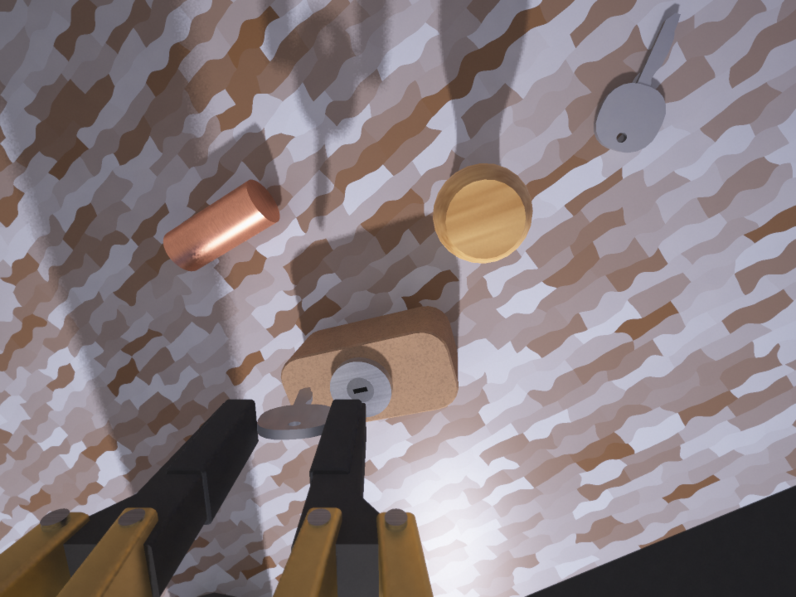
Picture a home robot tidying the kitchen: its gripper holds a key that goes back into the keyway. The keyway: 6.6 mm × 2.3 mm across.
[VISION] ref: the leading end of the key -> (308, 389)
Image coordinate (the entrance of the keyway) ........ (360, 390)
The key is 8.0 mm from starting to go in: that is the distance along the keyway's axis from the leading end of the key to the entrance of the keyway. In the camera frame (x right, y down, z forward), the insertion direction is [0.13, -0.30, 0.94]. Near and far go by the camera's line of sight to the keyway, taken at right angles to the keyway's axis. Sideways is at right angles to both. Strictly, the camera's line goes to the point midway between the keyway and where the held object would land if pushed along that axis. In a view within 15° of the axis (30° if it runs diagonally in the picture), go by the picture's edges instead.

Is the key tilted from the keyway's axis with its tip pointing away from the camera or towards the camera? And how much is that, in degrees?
away, 20.0°
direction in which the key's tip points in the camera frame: [-0.12, -0.05, 0.99]
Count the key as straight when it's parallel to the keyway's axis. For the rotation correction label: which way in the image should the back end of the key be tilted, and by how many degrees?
Left, 5.9°
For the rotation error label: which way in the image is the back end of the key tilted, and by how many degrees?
Right, 5.9°
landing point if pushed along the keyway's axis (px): (314, 380)
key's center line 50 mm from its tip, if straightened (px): (254, 471)
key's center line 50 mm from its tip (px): (292, 433)
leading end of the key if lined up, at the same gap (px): (356, 399)
